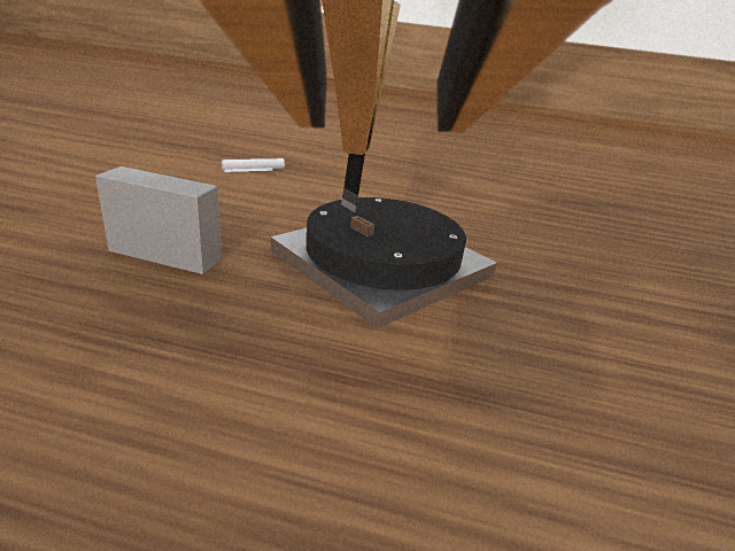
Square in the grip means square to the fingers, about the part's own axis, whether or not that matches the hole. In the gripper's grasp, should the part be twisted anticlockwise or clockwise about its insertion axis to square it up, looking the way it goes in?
Anticlockwise

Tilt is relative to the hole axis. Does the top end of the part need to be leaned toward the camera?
No

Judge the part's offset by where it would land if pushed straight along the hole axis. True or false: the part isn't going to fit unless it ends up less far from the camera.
False

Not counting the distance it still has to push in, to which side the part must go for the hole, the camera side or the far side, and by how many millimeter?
To the far side, 10.7 mm.

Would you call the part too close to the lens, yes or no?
Yes

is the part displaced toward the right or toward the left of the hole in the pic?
toward the left

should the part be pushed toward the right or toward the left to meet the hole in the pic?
toward the right

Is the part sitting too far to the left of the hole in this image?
Yes

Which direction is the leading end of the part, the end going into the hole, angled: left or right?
left

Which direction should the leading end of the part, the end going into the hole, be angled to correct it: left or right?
right

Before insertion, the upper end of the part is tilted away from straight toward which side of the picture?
Right
